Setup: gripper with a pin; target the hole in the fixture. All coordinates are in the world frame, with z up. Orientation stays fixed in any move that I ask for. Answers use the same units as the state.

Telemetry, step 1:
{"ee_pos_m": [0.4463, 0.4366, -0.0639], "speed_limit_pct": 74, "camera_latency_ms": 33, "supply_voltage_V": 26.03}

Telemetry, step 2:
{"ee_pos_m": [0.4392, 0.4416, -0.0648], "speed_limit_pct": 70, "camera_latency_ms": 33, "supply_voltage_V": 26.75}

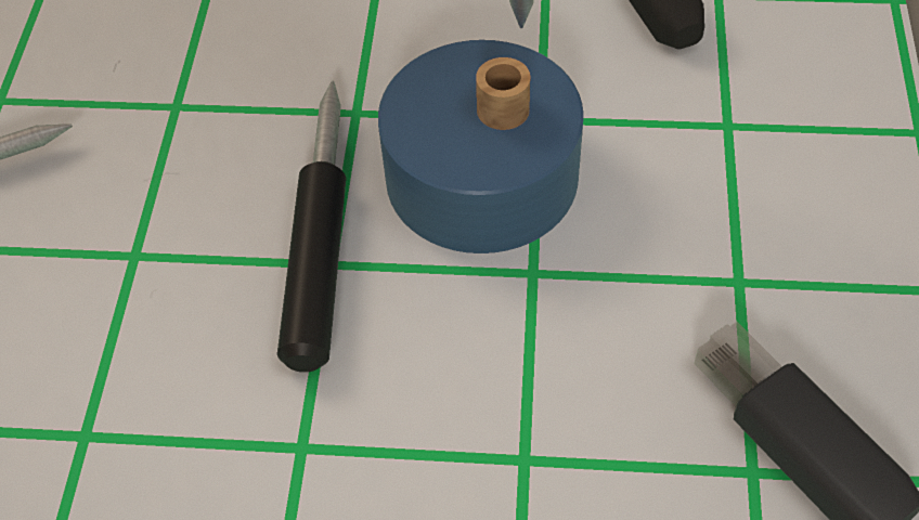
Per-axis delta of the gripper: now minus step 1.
[-0.0071, 0.0050, -0.0009]
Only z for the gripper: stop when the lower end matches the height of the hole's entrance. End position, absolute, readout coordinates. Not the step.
[0.4392, 0.4416, -0.0663]
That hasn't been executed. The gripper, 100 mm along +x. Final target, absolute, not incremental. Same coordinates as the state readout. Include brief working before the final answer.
Now at [0.4392, 0.4416, -0.0648]
Move by [0.1000, 0.0000, 0.0000]
x: 0.4392 + 0.1000 = 0.5392
y: 0.4416 + 0.0000 = 0.4416
z: -0.0648 + 0.0000 = -0.0648
Answer: [0.5392, 0.4416, -0.0648]
